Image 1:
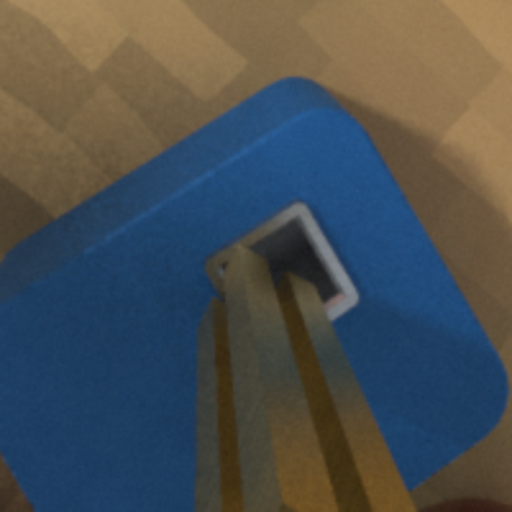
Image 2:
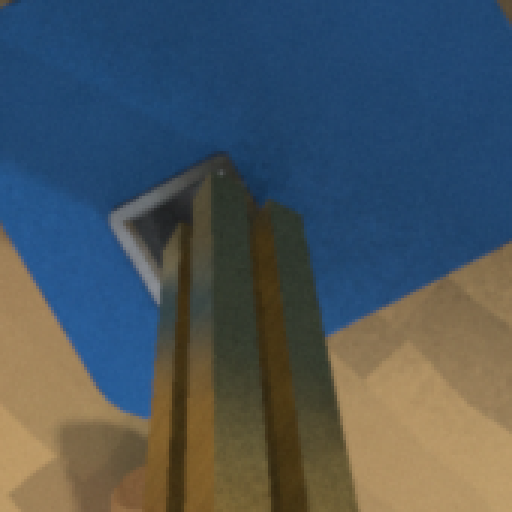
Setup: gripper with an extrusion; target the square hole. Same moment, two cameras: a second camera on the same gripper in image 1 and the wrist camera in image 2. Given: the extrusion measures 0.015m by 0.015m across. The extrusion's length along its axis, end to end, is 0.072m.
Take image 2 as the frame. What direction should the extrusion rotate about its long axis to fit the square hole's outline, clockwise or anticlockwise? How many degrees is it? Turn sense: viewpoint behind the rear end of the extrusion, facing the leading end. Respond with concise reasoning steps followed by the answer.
Across its leading end, its midline runs from (186, 210) to (277, 254)
Matched to the square hole, that would run from (205, 192) to (257, 271)
So it's rolled about 31° anticlockwise
=> Clockwise, 31°
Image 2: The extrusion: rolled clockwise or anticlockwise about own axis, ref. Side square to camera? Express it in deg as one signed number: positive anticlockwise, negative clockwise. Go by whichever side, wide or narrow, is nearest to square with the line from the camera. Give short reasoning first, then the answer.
Across its leading end, its midline runs from (186, 210) to (277, 254)
Square to the camera, that would run from (181, 234) to (283, 230)
So it's rolled about 31° clockwise
=> -31
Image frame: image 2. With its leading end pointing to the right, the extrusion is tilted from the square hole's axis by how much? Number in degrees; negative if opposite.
-4
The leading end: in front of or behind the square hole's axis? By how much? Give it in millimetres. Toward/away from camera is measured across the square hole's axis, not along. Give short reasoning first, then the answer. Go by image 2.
Image 2: leading end at (232, 232), square hole at (199, 243)
Image 1: leading end at (256, 306), square hole at (282, 282)
Let g be the gap along the axis, d the offset away from image 2's camera, and s the offset to the right in image 2
s ≈ 4.6 mm
In image 2 it looks -2.3 mm out along the axis: 0.43 g + 0.9 d - 0.04 s = -2.3
In image 1 it looks 1.8 mm out along the axis: 0.46 g - 0.81 d - 0.36 s = 1.8
Solving: g = 1.8 mm, d = -3.2 mm
=> In front, 3.2 mm
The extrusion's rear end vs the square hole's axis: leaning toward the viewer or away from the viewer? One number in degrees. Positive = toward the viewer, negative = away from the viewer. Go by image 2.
-8
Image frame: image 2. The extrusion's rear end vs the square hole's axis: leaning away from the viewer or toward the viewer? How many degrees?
Away, 8°
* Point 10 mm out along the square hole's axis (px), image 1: (292, 313)
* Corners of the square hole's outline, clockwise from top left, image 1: (222, 269), (297, 221), (341, 295), (267, 345)
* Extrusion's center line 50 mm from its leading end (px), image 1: (291, 481)
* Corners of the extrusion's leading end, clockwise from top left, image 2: (210, 169), (302, 214), (252, 293), (163, 250)
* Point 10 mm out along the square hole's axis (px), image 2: (195, 277)
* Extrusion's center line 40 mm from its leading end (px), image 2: (243, 469)
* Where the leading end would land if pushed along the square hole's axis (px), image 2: (232, 226)
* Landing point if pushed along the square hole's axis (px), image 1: (254, 300)
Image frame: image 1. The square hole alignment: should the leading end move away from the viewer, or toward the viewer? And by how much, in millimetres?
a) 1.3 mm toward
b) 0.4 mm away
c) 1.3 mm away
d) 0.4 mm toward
a
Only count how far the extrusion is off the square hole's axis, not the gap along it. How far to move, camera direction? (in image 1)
1.3 mm toward the camera.
